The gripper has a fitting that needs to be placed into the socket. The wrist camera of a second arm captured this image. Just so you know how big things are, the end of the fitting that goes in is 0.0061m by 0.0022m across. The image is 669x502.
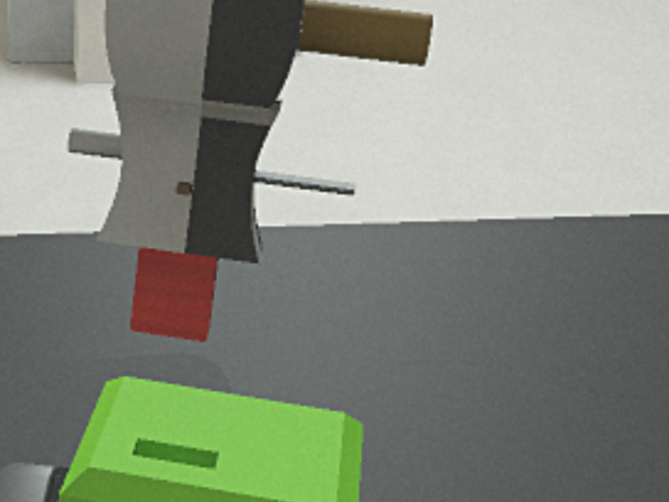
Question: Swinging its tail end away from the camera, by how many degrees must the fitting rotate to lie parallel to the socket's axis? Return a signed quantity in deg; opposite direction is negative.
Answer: -6
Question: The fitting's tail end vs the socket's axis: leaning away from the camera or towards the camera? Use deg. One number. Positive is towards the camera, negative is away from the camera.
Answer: -6
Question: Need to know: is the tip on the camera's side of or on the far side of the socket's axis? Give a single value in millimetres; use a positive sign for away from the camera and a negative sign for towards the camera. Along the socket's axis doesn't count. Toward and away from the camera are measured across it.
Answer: 2.9
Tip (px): (169, 332)
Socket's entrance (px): (175, 453)
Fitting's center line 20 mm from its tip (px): (199, 83)
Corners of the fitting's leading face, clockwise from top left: (133, 322), (208, 333), (206, 342), (129, 331)
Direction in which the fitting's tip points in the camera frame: [-0.10, 0.95, 0.29]
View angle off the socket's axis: 59 degrees
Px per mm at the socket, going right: 12.6
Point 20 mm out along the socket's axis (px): (202, 222)
